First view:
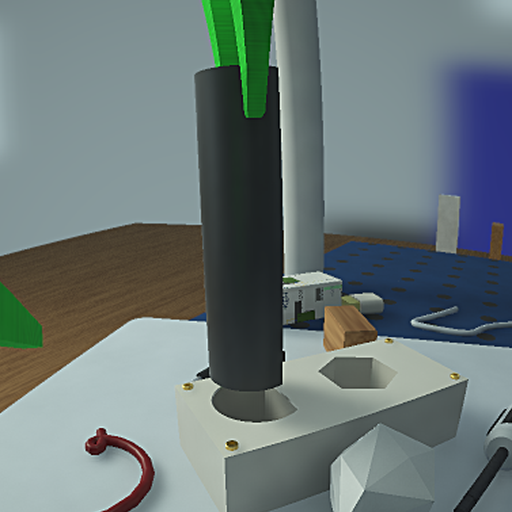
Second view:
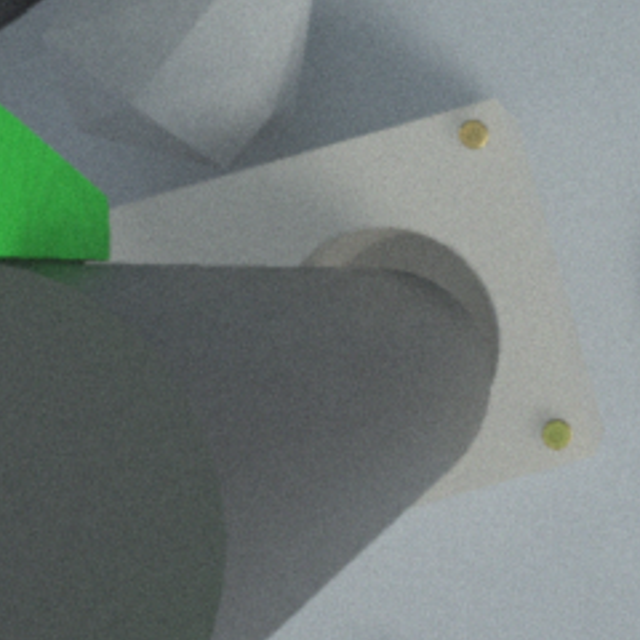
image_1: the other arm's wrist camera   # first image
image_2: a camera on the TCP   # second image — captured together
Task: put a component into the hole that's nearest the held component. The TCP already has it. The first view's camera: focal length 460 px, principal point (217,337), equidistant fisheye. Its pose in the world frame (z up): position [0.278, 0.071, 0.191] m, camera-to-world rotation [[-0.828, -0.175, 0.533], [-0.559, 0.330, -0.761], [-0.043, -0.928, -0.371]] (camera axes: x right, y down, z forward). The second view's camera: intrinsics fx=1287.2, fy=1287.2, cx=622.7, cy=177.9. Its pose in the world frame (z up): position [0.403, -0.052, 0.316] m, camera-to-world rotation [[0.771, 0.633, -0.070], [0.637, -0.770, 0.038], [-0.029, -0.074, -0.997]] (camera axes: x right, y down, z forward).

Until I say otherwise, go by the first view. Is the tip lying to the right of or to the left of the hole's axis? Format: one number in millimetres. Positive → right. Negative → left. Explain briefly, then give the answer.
Tip at (250,372), hole at (256,398)
Gap along the axis ≈ 11.0 mm
Pushed straight in, it lands at (250,392)
Its miss has a component of 6.1 px left
Scale that way ≈ 2.09 px/mm
Offset = 6.1 / 2.09 = 2.9 mm
Answer: -2.9

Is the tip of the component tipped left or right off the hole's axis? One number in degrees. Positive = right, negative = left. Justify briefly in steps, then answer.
Tip at (250,372)
50 mm back along its center line: (248,268)
If it were straight, that would be at (248,268)
The difference has a component of 0.0 px left
At about 2.3 px/mm, that's 0.0 / 2.3 = 0.0 mm
Its rear end leans asin(0.0 / 50) = 0° that way
Answer: 0

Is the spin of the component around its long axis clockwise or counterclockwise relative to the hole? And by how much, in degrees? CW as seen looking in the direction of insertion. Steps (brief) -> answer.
Across its tip, its midline runs from (218,375) to (281,368)
Matched to the hole, that would run from (220,378) to (278,365)
So it's rolled about 13° clockwise
Answer: clockwise, 13°

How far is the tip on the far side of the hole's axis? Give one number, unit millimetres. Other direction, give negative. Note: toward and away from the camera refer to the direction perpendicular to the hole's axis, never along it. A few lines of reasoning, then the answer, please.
The first view: tip at (250,372), hole at (256,398)
The second view: tip at (378,381), hole at (381,342)
Let g be the gap along the axis, d the offset away from the first view's camera, and s the offset to the right in the first view
s ≈ -2.9 mm
In the first view it looks 12.3 mm out along the axis: 0.87 g + 0.49 d = 12.3
In the second view it looks 6.3 mm across the axis (down is positive): 0.92 d - 0.39 s = 6.3
Solving: g = 11.0 mm, d = 5.6 mm
Answer: 5.6

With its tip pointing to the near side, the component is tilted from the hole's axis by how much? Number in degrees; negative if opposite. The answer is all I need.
0
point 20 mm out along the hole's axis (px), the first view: (256,359)
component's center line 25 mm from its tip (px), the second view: (342,395)
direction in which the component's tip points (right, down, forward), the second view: [0.03, 0.07, 1.00]
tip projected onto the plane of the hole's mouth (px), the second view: (391,376)
